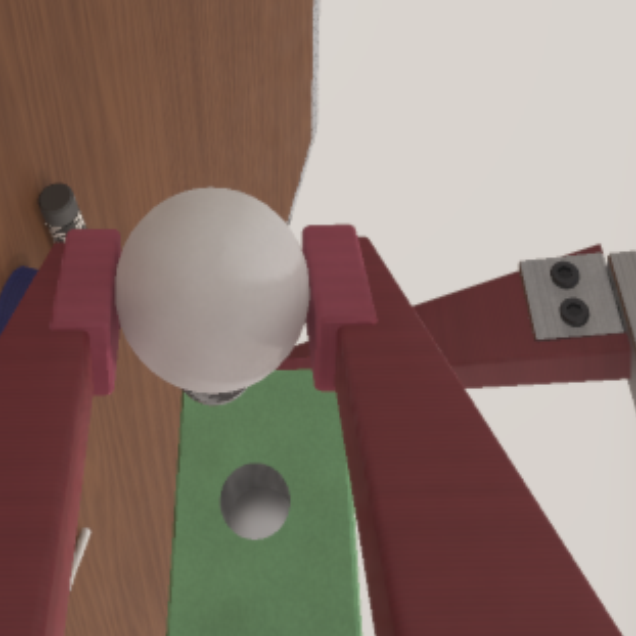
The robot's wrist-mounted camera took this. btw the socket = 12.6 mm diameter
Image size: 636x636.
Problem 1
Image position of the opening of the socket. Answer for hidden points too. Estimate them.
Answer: (254, 500)
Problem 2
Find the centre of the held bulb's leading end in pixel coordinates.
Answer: (213, 364)
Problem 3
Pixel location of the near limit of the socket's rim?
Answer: (266, 537)
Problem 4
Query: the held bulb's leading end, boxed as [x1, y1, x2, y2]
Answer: [173, 324, 253, 406]
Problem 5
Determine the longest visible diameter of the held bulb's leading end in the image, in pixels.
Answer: 82 px
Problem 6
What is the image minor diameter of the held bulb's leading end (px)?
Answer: 80 px
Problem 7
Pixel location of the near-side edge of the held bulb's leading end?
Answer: (225, 404)
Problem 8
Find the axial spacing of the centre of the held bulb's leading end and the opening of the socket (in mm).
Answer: 51.5 mm
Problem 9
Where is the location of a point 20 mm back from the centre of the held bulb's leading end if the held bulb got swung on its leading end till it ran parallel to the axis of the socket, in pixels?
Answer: (192, 293)
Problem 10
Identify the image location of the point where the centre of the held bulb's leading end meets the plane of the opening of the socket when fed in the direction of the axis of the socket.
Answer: (253, 496)
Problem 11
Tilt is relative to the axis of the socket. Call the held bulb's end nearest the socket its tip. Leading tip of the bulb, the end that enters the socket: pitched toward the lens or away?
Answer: Away
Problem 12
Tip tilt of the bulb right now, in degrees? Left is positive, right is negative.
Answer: +6°
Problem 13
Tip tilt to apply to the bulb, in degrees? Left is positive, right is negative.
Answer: -6°
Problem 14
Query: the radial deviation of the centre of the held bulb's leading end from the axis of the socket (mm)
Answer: 0.6 mm
